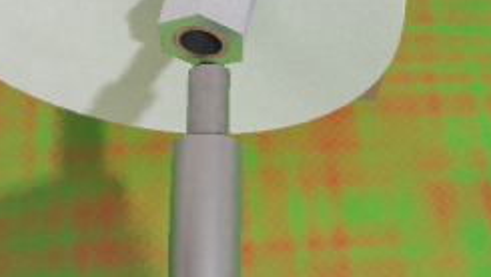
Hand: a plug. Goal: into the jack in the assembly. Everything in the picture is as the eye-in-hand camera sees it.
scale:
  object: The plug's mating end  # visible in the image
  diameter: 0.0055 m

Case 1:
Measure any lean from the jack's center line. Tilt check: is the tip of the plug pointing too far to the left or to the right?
left
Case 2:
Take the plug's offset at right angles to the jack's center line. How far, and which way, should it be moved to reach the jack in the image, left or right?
1.9 mm left
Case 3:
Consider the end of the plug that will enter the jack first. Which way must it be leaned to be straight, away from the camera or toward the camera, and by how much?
Away from the camera, 8°
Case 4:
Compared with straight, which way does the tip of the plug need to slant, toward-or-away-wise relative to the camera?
Away from the camera
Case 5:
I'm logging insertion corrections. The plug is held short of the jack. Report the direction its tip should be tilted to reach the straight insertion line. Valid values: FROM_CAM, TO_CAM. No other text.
FROM_CAM
